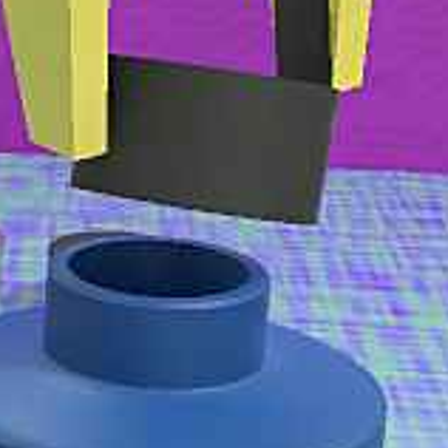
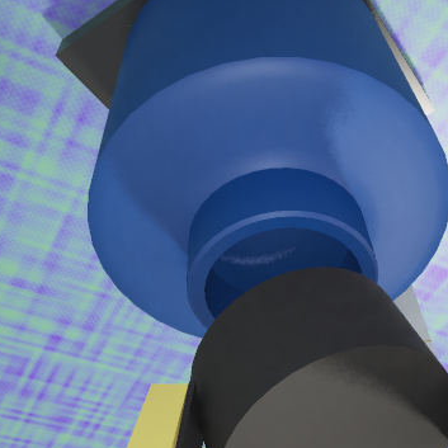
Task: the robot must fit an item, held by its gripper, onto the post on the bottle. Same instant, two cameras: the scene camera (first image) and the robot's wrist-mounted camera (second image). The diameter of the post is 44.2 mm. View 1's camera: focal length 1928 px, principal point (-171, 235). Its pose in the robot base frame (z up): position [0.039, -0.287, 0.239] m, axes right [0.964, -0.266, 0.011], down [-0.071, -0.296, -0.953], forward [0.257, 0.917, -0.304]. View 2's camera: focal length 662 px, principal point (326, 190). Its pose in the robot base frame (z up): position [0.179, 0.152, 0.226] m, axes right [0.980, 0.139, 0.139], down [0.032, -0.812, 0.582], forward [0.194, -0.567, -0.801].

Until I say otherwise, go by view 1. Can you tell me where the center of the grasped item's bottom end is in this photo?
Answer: (191, 205)
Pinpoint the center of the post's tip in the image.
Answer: (158, 267)
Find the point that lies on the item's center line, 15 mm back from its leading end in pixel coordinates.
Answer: (204, 128)
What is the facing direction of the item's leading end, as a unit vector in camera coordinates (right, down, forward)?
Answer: [-0.15, 0.99, 0.08]
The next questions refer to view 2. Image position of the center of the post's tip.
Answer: (284, 289)
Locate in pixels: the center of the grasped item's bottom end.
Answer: (300, 360)
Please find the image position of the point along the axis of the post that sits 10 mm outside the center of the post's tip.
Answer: (288, 321)
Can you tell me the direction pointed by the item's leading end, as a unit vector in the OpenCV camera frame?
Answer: [-0.35, -0.43, 0.83]
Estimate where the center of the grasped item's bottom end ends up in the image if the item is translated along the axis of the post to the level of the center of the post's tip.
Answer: (293, 310)
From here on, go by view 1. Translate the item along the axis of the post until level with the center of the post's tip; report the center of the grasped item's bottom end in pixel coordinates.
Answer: (186, 277)
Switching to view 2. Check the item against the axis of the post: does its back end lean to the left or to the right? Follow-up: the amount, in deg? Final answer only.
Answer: Right, 13 degrees
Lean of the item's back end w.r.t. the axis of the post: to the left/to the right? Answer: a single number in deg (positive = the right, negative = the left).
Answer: 13
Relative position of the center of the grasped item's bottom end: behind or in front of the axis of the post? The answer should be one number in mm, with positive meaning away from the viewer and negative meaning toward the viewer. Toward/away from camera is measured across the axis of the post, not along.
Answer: 7
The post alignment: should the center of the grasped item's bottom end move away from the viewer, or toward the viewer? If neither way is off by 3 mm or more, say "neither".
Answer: Toward
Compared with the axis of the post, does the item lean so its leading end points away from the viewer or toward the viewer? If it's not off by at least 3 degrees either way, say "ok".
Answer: Away
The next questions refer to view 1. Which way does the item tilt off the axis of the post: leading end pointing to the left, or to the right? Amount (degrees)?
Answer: Left, 6 degrees
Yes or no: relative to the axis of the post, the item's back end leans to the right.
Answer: Yes
